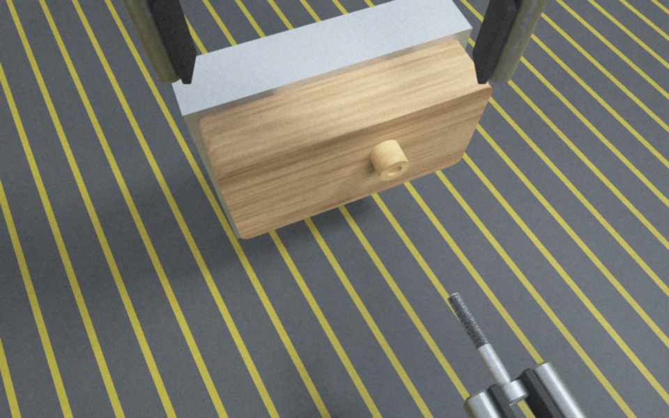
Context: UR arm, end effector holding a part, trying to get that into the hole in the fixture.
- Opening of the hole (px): [394, 170]
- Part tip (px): [453, 296]
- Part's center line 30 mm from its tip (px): [515, 401]
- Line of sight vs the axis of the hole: 65 degrees
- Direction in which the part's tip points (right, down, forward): [-0.37, -0.75, 0.55]
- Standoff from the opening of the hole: 42.1 mm
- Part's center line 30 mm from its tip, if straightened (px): [510, 404]
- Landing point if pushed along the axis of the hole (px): [388, 175]

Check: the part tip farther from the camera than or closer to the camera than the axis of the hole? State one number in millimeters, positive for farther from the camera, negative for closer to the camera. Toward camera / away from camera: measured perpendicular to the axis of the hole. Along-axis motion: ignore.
0.6

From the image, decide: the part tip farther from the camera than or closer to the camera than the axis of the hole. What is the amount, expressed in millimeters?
Farther, 0.6 mm

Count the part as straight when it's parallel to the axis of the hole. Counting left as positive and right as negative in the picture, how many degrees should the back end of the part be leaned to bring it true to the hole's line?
3°

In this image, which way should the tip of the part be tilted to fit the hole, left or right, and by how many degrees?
Right, 3 degrees

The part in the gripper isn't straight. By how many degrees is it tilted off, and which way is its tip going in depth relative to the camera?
8°, tip away from the camera

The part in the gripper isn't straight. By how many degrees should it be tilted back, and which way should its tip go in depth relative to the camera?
8°, tip toward the camera

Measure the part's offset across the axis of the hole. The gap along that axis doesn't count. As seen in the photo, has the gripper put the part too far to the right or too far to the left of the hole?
It has put it too far to the left.

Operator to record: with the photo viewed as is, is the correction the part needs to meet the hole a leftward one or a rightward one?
Rightward
